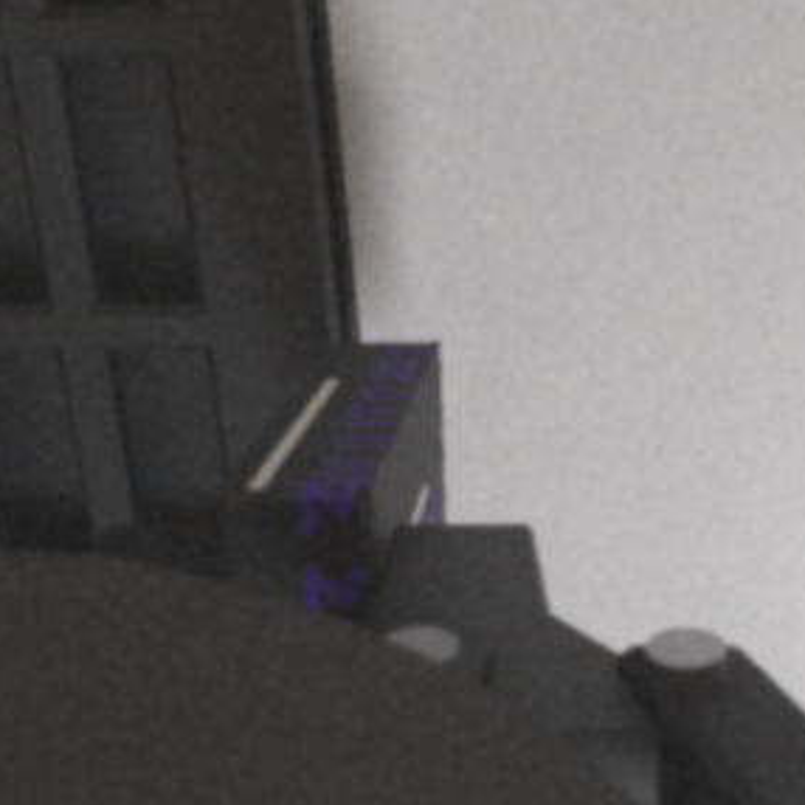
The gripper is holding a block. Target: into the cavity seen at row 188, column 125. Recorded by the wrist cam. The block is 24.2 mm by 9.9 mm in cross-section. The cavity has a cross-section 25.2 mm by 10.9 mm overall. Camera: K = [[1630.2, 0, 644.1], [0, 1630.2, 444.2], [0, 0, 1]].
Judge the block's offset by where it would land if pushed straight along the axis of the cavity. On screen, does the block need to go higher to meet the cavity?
Yes
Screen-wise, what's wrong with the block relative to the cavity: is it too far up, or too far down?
It's too far down on the screen.
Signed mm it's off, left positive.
-29.0 mm
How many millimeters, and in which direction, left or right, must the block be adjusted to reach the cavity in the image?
29.0 mm, left
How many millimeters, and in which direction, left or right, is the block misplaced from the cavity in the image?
29.0 mm, right
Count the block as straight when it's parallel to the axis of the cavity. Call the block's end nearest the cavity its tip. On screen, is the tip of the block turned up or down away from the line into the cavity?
down
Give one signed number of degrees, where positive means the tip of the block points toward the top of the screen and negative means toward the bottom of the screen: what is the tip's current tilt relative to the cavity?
-10
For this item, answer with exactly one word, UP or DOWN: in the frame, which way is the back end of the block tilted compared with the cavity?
UP
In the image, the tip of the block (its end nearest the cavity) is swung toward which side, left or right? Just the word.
left
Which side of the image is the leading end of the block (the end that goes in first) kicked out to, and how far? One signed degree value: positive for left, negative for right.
6°
